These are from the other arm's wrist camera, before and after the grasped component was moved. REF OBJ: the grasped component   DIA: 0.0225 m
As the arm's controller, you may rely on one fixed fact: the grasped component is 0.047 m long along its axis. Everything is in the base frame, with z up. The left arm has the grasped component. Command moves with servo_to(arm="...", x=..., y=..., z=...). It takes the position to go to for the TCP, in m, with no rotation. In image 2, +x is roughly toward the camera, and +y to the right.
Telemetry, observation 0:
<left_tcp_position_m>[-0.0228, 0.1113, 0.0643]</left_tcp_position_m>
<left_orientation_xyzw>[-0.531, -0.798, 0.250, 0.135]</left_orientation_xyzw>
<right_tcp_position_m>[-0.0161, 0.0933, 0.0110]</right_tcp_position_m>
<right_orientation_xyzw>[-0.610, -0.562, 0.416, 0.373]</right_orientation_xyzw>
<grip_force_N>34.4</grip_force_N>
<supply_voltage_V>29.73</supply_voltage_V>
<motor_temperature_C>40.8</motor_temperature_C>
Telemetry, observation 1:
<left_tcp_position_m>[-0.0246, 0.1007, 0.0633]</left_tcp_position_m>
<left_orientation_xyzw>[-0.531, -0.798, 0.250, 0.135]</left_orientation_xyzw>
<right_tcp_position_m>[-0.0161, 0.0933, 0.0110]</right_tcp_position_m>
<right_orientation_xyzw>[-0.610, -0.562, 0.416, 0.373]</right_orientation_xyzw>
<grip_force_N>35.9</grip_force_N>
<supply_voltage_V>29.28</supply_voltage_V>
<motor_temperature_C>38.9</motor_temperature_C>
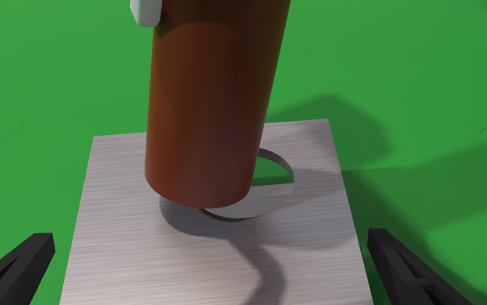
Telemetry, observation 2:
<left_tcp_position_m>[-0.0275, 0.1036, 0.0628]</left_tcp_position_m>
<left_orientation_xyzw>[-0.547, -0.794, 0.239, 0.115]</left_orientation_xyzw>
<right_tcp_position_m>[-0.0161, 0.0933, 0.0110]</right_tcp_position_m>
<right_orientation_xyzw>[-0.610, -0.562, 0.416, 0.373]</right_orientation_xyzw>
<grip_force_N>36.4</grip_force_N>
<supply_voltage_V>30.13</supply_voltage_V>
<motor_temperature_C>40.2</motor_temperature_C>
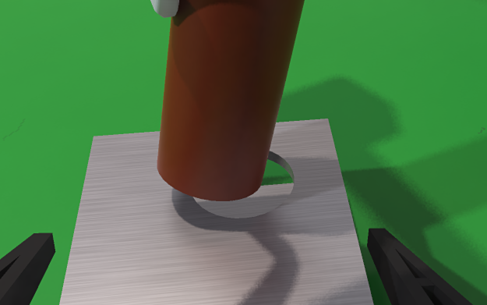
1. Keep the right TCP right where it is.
servo_to(arm="right", x=-0.0161, y=0.0933, z=0.0110)
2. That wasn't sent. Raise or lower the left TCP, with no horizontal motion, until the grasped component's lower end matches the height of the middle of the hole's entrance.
servo_to(arm="left", x=-0.0275, y=0.1036, z=0.0577)
